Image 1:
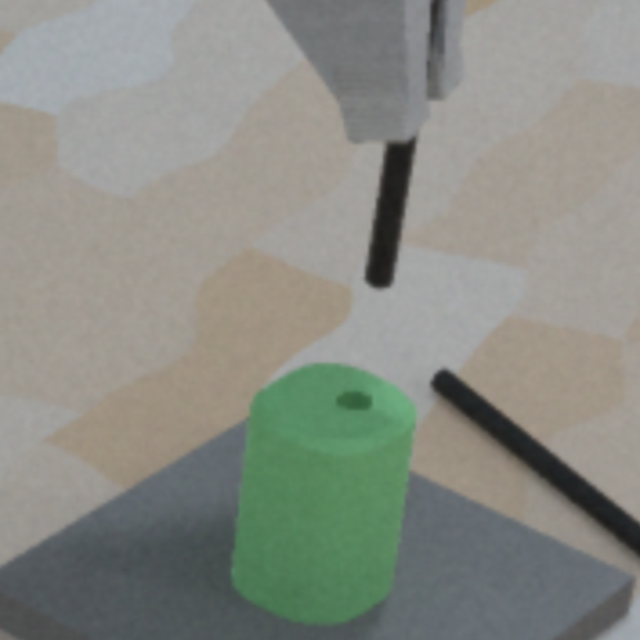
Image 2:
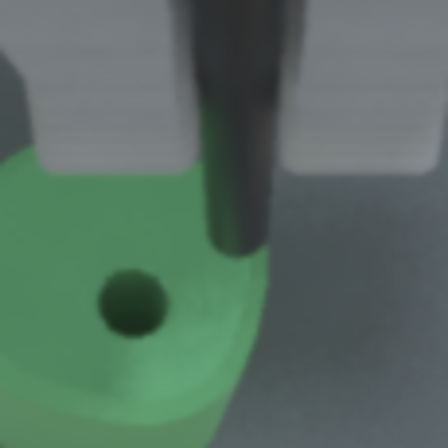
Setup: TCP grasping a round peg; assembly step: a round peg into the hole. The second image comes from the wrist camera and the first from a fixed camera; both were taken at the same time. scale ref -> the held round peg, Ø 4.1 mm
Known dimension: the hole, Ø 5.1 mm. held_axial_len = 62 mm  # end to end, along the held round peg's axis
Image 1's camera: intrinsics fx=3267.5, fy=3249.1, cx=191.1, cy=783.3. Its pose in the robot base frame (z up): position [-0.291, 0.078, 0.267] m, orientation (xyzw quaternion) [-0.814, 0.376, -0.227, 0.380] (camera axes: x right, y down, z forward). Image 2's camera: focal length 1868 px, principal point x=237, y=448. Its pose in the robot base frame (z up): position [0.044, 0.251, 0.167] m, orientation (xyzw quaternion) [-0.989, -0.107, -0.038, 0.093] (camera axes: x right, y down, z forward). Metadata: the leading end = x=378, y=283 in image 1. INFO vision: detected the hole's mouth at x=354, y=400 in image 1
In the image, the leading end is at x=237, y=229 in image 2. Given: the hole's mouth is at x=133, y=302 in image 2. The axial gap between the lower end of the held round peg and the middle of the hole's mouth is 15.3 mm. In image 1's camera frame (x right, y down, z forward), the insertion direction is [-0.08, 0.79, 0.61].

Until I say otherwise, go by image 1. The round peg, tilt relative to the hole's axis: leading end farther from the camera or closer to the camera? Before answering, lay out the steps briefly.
If it were straight, the round peg would be seen about 62° from end-on
It's seen about 55° from end-on
Its top leans 62 - 55 = 7° closer to the camera, so its leading end points farther from the camera
So: Farther
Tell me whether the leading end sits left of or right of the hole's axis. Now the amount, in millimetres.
1.1 mm right
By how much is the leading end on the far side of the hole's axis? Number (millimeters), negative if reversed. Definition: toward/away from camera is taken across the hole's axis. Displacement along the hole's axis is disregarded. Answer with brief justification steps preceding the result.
Image 1: leading end at x=378, y=283, hole at x=354, y=400
Image 2: leading end at x=237, y=229, hole at x=133, y=302
Let g be the gap along the axis, d the offset away from image 1's camera, and s the offset to the right in image 1
s ≈ 1.1 mm
In image 1 it looks 16.2 mm out along the axis: 0.86 g + 0.51 d = 16.2
In image 2 it looks 5.9 mm across the axis (right is positive): 0.88 d + 0.47 s = 5.9
Solving: g = 15.2 mm, d = 6.1 mm
So: 6.1
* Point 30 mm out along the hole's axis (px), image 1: x=379, y=206
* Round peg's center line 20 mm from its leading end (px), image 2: x=237, y=143
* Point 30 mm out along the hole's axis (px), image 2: x=155, y=168
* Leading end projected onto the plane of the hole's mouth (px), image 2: x=217, y=291
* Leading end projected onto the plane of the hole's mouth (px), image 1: x=365, y=379
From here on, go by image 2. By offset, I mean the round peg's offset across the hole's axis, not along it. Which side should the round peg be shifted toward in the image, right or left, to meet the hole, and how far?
Left, 5.7 mm
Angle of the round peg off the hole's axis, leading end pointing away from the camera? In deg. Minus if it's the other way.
5
